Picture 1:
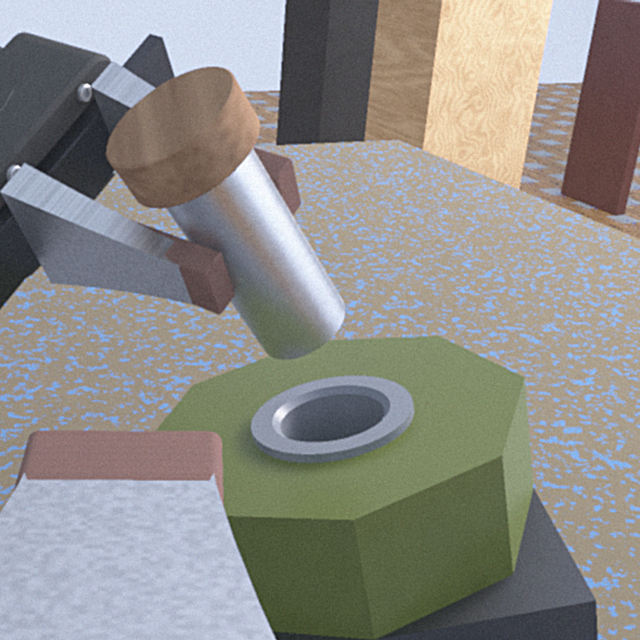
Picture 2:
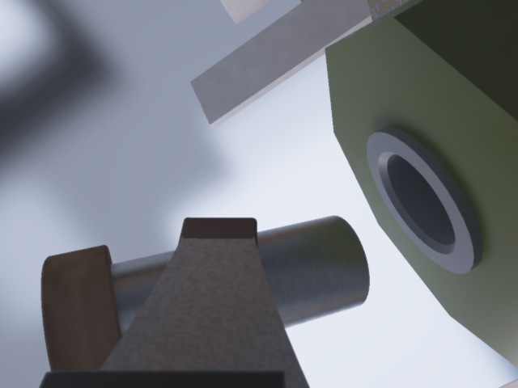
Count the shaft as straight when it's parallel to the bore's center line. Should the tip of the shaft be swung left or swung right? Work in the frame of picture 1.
It should be swung left.
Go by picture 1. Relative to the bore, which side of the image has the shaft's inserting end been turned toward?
Right
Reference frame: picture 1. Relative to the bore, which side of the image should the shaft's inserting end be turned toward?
Left
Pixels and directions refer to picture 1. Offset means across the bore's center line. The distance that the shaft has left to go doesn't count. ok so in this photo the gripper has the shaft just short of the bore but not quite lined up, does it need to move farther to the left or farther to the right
farther to the right
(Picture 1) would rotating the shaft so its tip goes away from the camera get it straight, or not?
no
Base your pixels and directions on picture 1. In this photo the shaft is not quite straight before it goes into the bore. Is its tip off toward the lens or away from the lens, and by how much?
Away from the lens, 17.0°
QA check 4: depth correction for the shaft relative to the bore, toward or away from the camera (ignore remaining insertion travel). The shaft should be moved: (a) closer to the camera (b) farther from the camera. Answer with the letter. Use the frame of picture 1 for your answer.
a
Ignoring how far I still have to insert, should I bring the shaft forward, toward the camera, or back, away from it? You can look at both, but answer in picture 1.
I should bring it forward.
